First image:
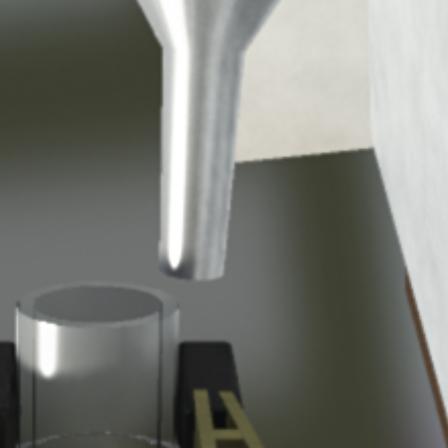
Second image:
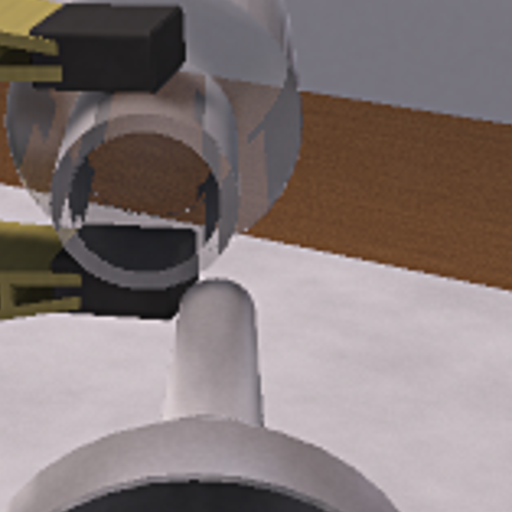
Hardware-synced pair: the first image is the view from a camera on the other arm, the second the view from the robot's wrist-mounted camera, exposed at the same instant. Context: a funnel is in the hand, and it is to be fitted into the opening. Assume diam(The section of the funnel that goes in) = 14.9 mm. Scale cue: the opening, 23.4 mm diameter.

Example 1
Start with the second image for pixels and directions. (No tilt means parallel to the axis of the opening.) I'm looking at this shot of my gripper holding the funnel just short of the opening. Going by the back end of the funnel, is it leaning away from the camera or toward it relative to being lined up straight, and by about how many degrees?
Away from the camera, 2°
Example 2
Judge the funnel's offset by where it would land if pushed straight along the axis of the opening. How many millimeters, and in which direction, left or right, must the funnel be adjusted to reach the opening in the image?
12.2 mm, left
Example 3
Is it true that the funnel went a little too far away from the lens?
Yes
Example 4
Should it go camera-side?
Yes.
